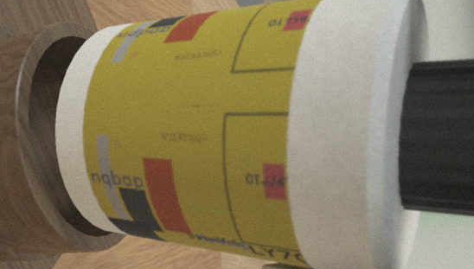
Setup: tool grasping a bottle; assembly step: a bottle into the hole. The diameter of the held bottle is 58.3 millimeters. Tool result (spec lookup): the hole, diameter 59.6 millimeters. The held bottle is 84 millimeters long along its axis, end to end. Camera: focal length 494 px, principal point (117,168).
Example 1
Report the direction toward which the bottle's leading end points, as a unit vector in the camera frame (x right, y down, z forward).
[-0.79, -0.06, 0.62]
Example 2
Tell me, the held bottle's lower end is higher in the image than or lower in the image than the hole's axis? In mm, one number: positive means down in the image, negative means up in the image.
0
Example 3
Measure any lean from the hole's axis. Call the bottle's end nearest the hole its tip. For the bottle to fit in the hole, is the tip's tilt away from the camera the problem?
Yes
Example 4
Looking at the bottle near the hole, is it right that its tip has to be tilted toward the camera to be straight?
Yes
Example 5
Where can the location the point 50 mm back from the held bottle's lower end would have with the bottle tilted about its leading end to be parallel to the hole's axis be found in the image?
(304,98)
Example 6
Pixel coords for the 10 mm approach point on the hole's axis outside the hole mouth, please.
(123,131)
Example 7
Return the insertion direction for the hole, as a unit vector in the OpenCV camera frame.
[-0.86, 0.12, 0.50]
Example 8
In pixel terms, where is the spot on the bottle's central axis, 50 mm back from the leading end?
(297,134)
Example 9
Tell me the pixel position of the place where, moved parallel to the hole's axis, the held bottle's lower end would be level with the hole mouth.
(94,135)
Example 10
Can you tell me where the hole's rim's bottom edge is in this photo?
(111,232)
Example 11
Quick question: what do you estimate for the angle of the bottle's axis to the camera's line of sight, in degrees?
52 deg
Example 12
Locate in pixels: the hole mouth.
(94,136)
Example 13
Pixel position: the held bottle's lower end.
(122,130)
